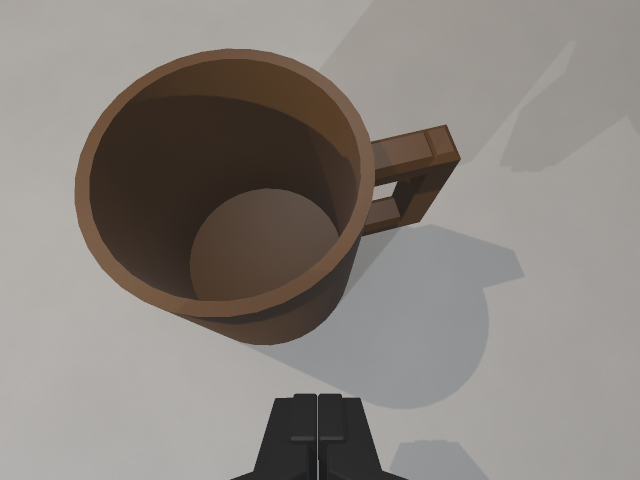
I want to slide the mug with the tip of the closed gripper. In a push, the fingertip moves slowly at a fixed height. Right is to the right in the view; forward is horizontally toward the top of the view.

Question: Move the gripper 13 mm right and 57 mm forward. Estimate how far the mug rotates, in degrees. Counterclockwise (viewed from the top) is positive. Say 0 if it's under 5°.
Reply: 27
